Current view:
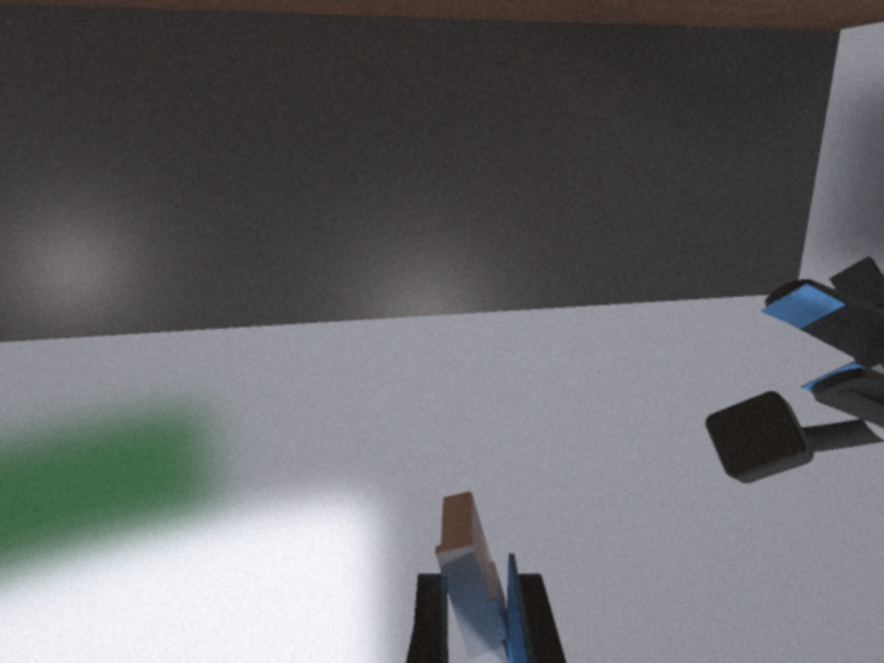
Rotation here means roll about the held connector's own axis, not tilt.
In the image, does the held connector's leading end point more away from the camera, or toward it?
away

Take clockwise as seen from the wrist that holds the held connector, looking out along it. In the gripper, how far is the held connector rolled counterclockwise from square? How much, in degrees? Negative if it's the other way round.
16

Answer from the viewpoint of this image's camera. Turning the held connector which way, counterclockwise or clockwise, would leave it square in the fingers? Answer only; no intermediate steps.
clockwise
